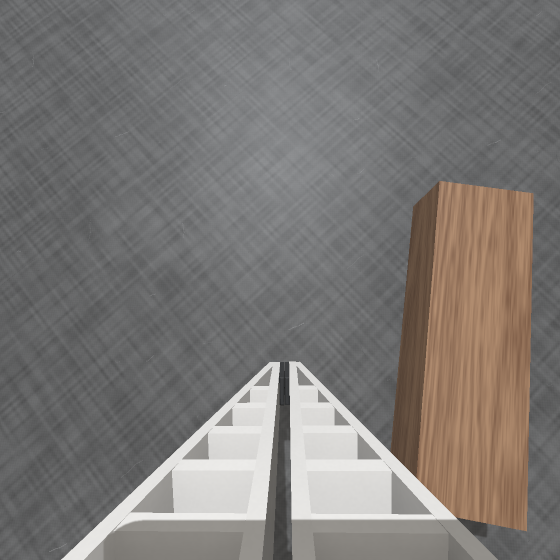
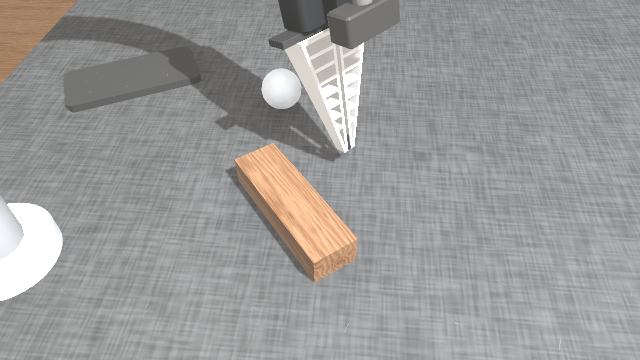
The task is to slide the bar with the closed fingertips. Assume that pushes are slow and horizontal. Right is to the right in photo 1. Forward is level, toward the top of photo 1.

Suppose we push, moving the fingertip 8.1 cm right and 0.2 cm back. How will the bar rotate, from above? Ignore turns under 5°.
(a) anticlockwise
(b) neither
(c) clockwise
a
